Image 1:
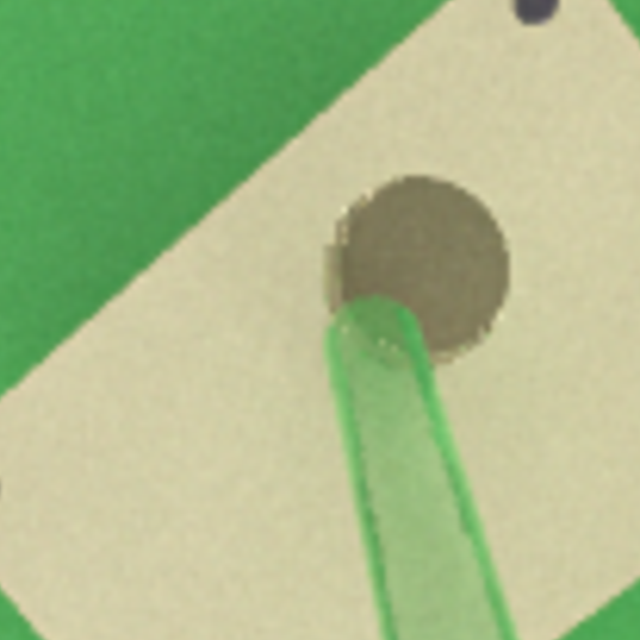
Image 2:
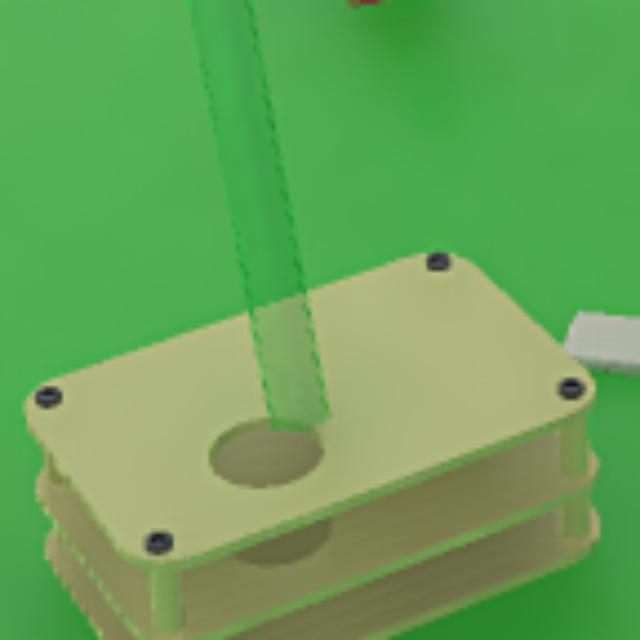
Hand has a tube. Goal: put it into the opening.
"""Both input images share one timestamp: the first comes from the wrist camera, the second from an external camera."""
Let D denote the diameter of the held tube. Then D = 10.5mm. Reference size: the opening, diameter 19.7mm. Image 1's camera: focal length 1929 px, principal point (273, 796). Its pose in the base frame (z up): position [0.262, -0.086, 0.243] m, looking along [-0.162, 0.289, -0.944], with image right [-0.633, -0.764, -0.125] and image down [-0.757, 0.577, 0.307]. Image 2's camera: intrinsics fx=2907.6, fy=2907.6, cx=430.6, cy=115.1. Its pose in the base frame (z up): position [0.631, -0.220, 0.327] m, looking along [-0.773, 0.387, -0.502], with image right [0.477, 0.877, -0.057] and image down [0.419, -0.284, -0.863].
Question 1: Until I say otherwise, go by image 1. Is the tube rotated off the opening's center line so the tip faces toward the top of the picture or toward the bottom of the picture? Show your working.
Tip at (372, 345)
50 mm back along its center line: (427, 558)
If it were straight, that would be at (325, 399)
The difference has a component of 162.2 px toward the bottom of the picture
At about 12.2 px/mm, that's 162.2 / 12.2 = 13.3 mm
Its tail end leans asin(13.3 / 50) = 15° that way, so its tip points toward the top of the picture
=> up

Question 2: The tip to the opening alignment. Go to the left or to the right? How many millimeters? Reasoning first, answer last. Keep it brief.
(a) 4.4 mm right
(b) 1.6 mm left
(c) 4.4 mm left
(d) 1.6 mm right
Tip at (372, 345), opening at (416, 274)
Gap along the axis ≈ 1.8 mm
Pushed straight in, it lands at (373, 343)
Its miss has a component of 41.3 px to the left
Scale that way ≈ 9.42 px/mm
Offset = 41.3 / 9.42 = 4.4 mm
=> a

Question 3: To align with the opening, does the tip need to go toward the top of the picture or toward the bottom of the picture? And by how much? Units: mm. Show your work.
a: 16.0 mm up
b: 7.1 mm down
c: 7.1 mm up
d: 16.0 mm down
Tip at (372, 345), opening at (416, 274)
Gap along the axis ≈ 1.8 mm
Pushed straight in, it lands at (373, 343)
Its miss has a component of 69.2 px toward the bottom of the picture
Scale that way ≈ 9.79 px/mm
Offset = 69.2 / 9.79 = 7.1 mm
=> c

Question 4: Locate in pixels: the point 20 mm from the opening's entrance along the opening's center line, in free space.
(404, 286)

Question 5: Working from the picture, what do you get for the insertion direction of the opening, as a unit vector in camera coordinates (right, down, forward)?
[0.13, -0.31, 0.94]

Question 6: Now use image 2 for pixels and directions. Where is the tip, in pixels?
(300, 420)

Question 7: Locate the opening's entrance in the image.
(266, 452)

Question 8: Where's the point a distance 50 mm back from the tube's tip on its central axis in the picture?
(246, 139)

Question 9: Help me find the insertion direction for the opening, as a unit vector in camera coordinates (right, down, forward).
[0.06, 0.86, 0.50]

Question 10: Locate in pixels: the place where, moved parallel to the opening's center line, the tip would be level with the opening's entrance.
(301, 429)
